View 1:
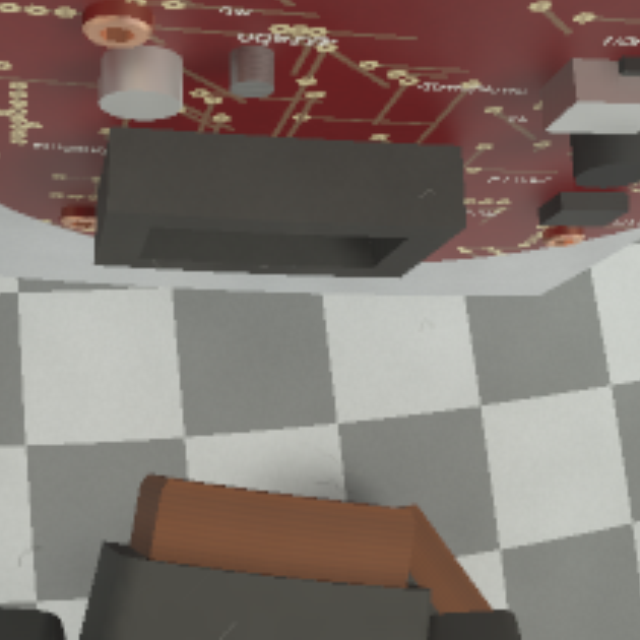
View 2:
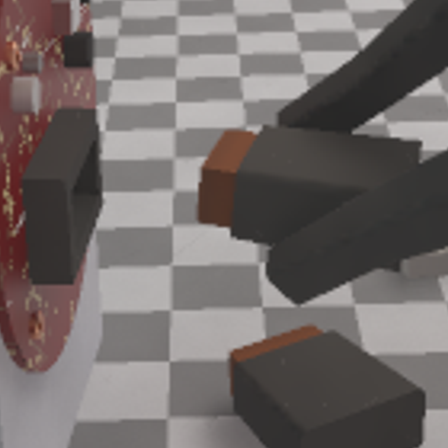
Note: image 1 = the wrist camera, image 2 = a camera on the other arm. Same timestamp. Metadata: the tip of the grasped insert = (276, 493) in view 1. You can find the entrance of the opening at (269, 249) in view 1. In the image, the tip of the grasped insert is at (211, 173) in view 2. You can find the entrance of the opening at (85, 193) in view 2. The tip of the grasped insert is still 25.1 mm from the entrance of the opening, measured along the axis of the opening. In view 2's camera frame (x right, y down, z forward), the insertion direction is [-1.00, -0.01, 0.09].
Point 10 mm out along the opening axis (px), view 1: (269, 345)
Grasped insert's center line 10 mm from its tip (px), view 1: (260, 596)
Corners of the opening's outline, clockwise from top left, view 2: (94, 136), (98, 194), (76, 253), (71, 191)
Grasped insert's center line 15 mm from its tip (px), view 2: (286, 185)
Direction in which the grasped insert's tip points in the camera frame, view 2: [-0.98, -0.14, 0.17]
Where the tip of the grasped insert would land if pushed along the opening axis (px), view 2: (84, 171)
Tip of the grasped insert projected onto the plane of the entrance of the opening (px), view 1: (277, 238)
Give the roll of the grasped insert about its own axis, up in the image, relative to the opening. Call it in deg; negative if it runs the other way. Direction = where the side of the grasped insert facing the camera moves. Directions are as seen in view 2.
5
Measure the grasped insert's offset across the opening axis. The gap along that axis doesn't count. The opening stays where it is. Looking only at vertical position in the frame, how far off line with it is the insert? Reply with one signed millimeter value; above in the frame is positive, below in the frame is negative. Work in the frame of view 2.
+4 mm
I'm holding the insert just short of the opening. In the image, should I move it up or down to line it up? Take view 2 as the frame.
down
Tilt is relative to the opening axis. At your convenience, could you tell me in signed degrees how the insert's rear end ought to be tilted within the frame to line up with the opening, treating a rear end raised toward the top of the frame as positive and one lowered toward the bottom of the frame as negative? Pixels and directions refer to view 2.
+7°
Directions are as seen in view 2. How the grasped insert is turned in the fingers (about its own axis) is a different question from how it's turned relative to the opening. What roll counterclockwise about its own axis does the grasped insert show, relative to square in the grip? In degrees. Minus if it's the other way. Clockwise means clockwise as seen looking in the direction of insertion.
-18
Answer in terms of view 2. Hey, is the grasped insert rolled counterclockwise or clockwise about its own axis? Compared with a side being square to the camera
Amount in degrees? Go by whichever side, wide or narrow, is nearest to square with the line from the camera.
22° counterclockwise
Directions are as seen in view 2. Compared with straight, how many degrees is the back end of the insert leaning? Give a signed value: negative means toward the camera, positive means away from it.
-5°
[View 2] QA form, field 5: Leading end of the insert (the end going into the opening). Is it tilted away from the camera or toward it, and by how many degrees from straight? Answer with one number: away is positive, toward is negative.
5°
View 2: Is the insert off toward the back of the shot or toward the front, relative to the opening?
Toward the front
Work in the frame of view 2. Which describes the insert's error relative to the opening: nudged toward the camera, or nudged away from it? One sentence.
It's nudged toward the camera.
